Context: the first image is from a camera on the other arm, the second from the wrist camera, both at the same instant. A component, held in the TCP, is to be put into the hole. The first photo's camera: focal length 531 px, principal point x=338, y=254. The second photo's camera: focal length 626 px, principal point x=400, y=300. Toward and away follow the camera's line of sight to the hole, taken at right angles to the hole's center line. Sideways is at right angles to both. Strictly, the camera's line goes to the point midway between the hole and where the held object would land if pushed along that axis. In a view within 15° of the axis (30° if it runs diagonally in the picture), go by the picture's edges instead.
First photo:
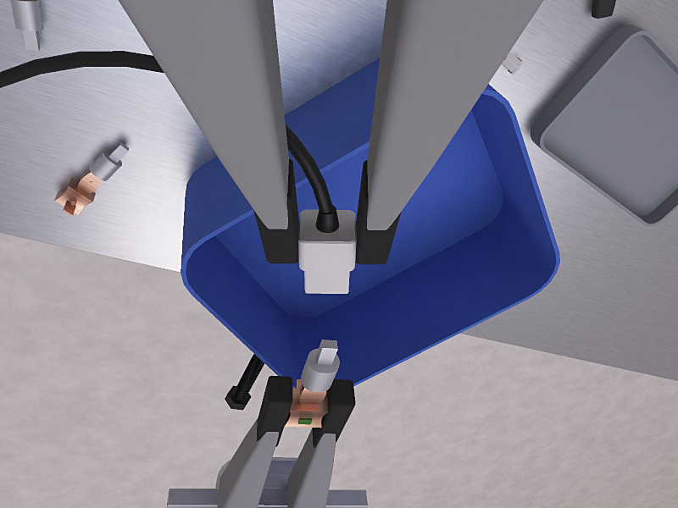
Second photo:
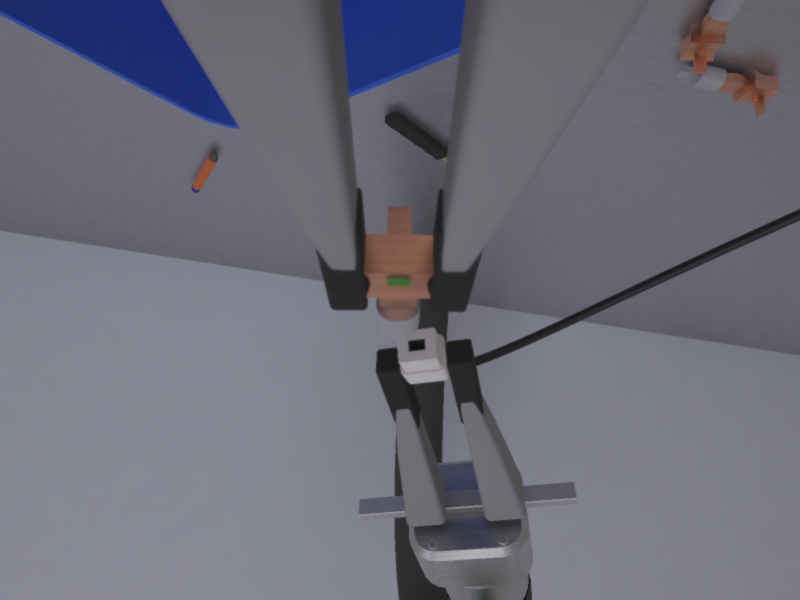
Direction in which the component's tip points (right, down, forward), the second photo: [-0.01, 0.39, 0.92]
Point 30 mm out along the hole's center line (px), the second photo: x=399, y=316
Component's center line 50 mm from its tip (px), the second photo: x=399, y=260
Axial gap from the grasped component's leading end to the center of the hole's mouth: 28.1 mm
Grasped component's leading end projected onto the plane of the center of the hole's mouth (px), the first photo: x=330, y=291
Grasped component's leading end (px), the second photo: x=397, y=333
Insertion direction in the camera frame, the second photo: [0.20, 0.36, 0.91]
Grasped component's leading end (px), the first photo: x=329, y=344
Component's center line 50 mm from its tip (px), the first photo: x=304, y=412
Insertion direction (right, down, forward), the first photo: [0.02, -0.71, -0.70]
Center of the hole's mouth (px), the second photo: x=416, y=345
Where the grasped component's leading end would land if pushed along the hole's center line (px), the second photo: x=413, y=358
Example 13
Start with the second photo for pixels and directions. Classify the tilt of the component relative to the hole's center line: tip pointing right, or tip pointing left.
Left
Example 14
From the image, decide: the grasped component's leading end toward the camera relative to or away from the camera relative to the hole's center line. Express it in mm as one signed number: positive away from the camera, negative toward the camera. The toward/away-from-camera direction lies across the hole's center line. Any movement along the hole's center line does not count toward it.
-3.7
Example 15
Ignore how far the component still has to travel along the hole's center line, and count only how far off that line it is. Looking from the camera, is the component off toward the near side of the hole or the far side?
Near side
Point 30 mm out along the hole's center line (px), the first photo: x=326, y=336
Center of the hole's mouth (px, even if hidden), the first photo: x=326, y=280
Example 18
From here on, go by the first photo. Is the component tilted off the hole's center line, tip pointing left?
No
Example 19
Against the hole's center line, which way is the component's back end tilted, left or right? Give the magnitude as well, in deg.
Left, 12°
